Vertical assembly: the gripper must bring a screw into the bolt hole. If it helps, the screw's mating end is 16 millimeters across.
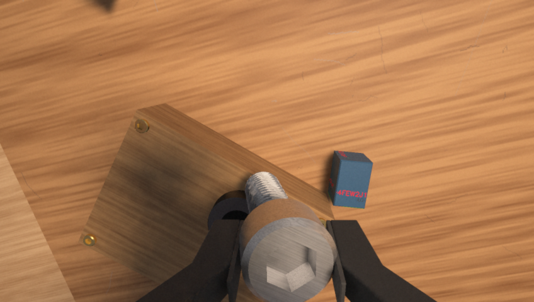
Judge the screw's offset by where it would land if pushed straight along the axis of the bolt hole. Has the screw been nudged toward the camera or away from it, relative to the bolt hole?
Toward it

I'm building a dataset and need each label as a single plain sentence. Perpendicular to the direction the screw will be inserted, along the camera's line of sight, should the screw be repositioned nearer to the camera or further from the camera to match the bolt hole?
It should be repositioned further from the camera.

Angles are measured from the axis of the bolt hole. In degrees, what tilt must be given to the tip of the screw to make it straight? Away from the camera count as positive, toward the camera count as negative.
-5°

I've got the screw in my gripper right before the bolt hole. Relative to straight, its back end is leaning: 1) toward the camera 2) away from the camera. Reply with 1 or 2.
1

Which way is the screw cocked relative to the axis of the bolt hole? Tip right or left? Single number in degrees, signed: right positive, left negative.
-10

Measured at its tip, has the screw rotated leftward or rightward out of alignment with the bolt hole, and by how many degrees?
Leftward, 10°

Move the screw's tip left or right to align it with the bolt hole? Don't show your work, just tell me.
left

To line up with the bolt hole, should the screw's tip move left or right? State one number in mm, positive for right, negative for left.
-7
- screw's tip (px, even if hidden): (262, 187)
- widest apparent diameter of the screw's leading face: 32 px
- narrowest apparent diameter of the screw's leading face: 30 px
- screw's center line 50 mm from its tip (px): (283, 245)
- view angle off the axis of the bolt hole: 30 degrees
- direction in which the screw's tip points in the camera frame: [-0.14, -0.20, 0.97]
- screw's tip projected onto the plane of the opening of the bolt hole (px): (262, 186)
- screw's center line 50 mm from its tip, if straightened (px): (249, 253)
